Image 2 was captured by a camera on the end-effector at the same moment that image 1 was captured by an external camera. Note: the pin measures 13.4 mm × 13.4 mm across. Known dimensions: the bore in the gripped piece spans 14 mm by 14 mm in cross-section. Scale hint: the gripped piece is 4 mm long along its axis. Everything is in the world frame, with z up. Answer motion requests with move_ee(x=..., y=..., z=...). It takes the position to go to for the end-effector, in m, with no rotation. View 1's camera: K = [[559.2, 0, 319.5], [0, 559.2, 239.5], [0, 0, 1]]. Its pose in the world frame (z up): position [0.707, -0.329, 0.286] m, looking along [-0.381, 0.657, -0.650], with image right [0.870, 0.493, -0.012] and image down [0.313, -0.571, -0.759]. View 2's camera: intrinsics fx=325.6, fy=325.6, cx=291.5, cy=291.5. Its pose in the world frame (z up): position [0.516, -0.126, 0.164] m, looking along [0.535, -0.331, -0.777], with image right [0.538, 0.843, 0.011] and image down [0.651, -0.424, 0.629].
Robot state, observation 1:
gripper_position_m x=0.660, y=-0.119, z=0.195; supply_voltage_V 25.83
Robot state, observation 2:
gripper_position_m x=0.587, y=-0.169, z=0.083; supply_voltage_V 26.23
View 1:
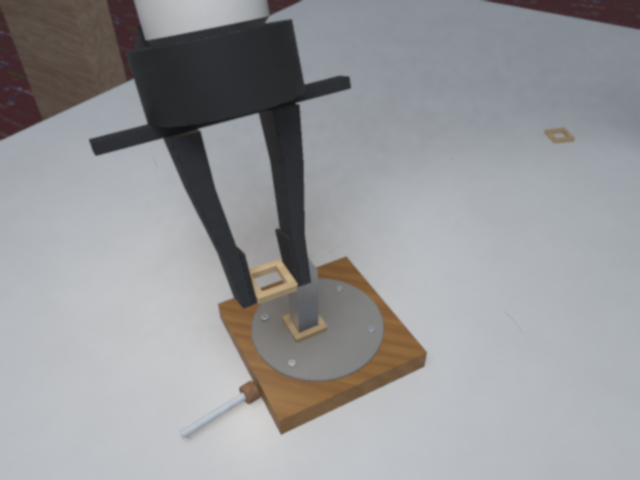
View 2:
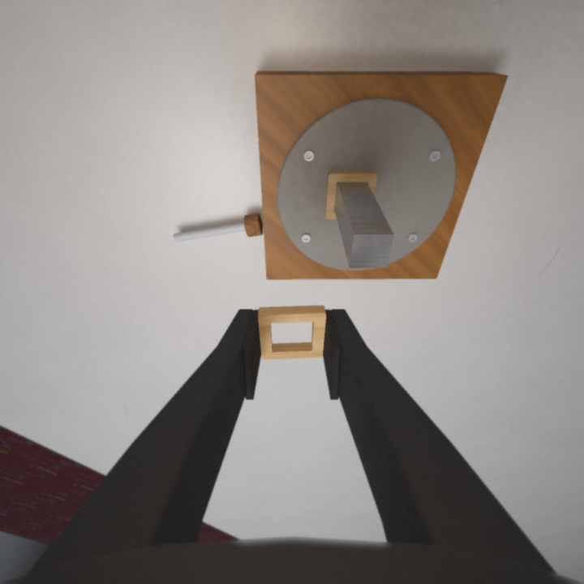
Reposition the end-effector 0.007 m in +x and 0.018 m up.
move_ee(x=0.594, y=-0.169, z=0.101)

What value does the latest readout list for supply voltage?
26.23 V
